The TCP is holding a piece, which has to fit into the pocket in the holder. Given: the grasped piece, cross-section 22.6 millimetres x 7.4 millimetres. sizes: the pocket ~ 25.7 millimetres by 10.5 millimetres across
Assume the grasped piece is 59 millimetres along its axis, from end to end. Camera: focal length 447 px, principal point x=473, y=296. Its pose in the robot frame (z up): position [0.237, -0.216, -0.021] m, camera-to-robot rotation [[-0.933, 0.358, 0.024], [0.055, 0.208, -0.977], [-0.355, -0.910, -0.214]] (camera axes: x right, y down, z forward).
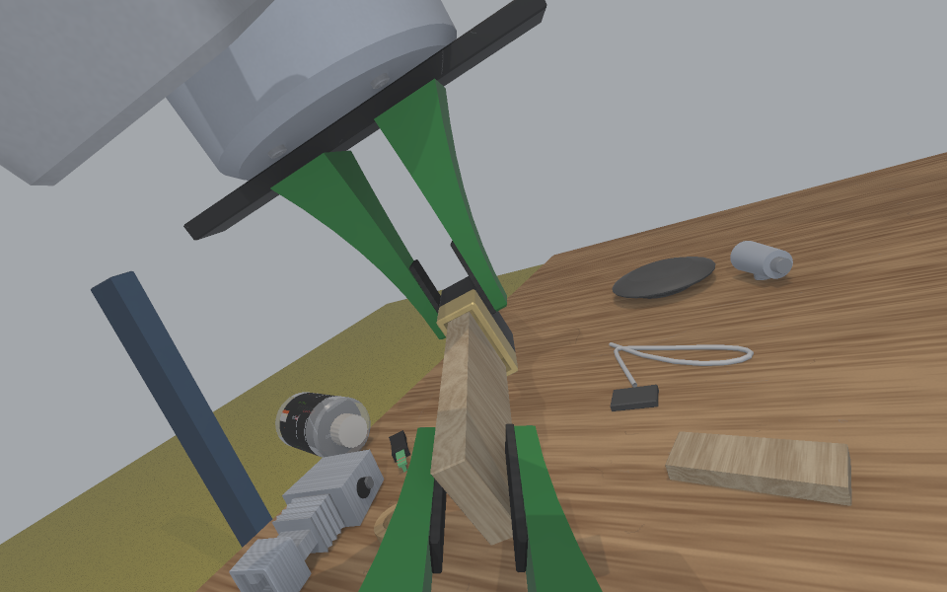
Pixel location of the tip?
x=477, y=344
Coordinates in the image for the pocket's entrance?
x=478, y=347
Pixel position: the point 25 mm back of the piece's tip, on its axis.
x=477, y=395
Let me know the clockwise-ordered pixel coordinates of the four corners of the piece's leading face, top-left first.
x=448, y=322, x=469, y=310, x=505, y=366, x=485, y=375
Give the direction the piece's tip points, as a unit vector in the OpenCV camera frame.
[0.00, -0.42, 0.91]
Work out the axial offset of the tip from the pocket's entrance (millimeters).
4
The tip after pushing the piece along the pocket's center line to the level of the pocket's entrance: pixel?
x=477, y=337
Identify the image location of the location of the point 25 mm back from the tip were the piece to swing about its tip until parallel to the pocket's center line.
x=478, y=395
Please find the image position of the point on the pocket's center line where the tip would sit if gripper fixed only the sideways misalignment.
x=478, y=354
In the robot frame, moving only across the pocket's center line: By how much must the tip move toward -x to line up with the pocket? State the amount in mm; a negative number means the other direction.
-1
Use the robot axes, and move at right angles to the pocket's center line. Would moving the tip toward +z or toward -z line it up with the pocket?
-z
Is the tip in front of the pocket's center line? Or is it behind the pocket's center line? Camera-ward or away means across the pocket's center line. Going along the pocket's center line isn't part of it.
In front
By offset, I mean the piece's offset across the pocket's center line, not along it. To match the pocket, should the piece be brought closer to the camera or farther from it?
Farther
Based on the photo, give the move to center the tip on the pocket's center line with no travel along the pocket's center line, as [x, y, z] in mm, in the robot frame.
[0.9, -0.8, -3.4]
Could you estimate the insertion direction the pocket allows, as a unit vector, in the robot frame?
[-0.13, -0.97, 0.19]
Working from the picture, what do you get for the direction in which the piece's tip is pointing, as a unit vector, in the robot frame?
[-0.13, -0.97, 0.19]
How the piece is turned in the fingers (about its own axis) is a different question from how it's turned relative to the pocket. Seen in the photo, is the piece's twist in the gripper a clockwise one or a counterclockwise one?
It's a counterclockwise twist.
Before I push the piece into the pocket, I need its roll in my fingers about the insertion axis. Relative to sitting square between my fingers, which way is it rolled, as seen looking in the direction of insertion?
Counterclockwise
